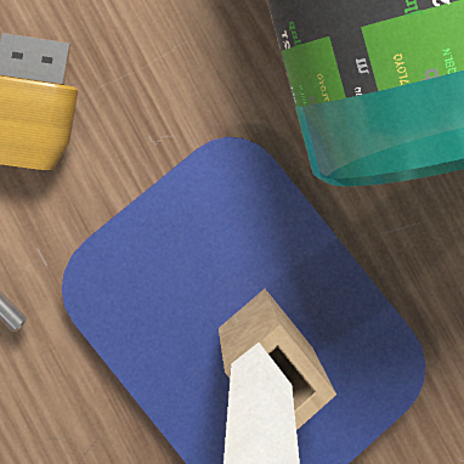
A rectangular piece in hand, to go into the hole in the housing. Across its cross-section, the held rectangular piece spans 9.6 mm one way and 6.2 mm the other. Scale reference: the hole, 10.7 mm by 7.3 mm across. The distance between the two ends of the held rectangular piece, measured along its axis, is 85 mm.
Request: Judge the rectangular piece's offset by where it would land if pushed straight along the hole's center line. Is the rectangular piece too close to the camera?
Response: Yes.
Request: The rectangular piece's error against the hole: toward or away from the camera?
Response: Toward
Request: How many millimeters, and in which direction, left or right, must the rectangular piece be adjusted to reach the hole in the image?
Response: 2.8 mm, right
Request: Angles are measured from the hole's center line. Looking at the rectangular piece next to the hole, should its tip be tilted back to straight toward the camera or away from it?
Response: Its tip should be tilted back away from the camera.
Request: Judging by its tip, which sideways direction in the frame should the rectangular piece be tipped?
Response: Left
